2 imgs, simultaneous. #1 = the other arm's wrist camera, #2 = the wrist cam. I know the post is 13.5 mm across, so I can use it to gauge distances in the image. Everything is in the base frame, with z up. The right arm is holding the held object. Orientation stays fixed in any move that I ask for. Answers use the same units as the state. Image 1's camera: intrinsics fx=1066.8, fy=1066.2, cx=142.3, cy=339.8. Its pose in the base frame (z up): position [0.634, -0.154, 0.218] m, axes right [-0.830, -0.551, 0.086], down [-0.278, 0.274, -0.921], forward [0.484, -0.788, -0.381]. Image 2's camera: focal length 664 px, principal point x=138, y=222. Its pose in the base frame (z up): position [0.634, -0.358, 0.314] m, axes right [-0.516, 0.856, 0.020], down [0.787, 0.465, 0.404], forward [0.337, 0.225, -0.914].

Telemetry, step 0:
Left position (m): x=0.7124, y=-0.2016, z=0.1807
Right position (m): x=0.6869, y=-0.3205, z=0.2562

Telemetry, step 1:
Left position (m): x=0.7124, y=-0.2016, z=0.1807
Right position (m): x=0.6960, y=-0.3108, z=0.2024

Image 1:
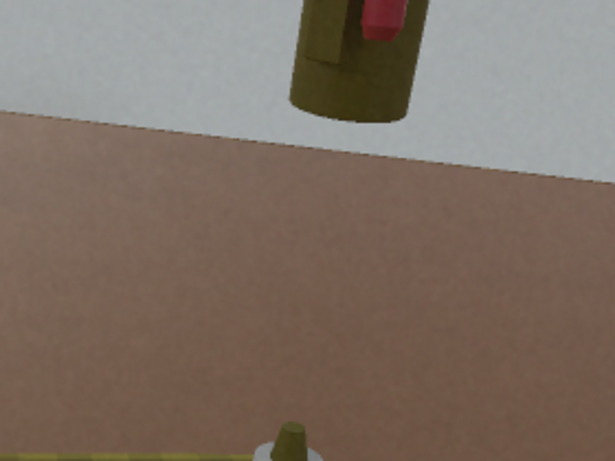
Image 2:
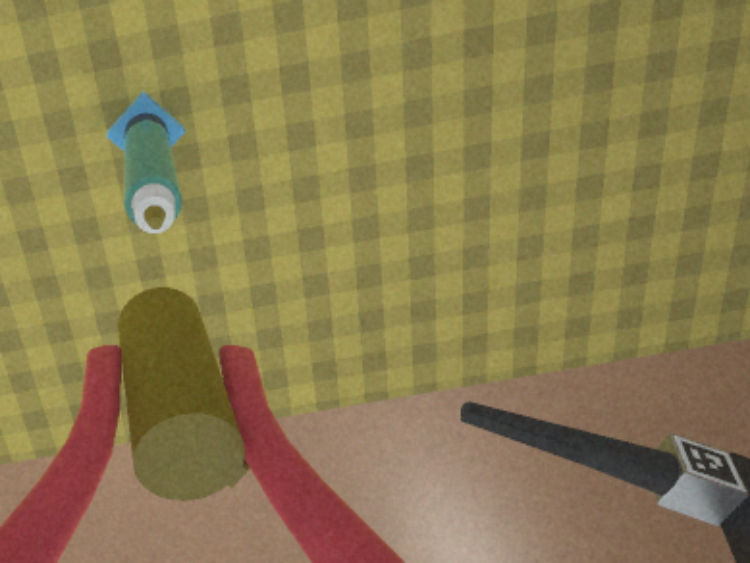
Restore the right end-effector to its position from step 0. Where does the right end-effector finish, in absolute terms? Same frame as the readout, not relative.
x=0.6869, y=-0.3205, z=0.2562

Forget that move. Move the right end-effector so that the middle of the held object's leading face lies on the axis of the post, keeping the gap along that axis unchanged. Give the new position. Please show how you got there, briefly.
Now at x=0.6960, y=-0.3108, z=0.2024
Move by x=-0.0002, y=0.0016, z=0.0000
x: 0.6960 - 0.0002 = 0.6958
y: -0.3108 + 0.0016 = -0.3092
z: 0.2024 + 0.0000 = 0.2024
Answer: x=0.6958, y=-0.3092, z=0.2024
